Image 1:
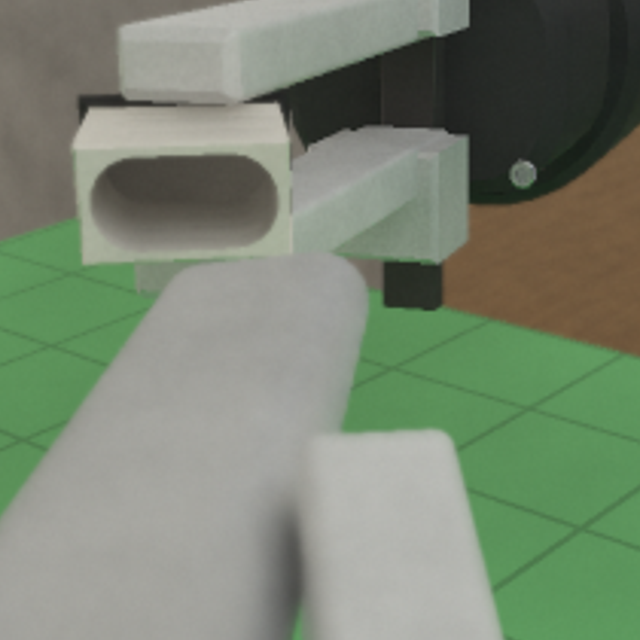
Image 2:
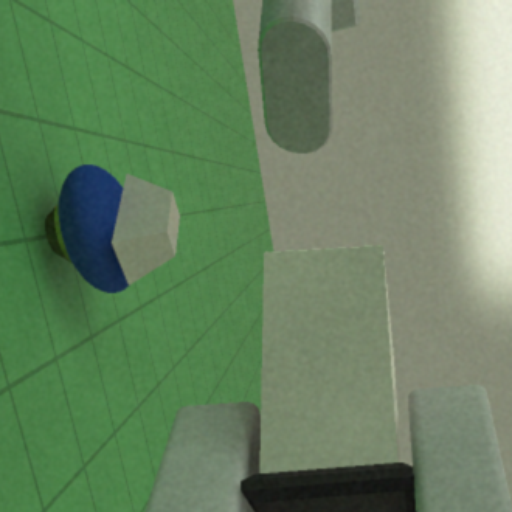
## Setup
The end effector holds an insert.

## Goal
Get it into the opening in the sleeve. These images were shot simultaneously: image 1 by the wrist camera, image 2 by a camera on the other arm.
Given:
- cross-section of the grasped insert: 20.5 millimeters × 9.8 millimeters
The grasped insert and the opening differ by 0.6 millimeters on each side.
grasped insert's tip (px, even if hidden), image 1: (264,305)
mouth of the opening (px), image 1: (184,203)
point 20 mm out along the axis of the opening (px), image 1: (182,244)
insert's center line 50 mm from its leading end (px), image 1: (166,516)
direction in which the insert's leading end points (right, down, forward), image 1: [0.07, -0.39, 0.92]
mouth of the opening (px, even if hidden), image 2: (336,306)
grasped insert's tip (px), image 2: (297,92)
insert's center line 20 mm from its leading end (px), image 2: (299,21)
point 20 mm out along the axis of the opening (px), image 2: (332,191)
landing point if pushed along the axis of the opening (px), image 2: (298,271)
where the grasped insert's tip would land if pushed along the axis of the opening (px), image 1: (254,232)

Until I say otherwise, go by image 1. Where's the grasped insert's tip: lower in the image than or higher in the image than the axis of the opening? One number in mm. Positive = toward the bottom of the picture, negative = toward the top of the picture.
3.6

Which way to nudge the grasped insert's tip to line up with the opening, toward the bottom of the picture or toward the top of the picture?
up

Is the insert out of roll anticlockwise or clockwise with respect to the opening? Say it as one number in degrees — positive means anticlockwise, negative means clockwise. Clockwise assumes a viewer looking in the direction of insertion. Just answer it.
6

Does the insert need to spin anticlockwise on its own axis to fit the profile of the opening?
no

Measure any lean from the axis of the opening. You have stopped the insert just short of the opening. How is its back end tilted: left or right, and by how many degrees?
Left, 10°

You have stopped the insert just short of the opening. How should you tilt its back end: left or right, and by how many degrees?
Right, 10°

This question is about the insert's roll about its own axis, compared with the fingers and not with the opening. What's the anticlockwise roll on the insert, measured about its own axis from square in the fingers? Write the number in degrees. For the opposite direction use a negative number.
6
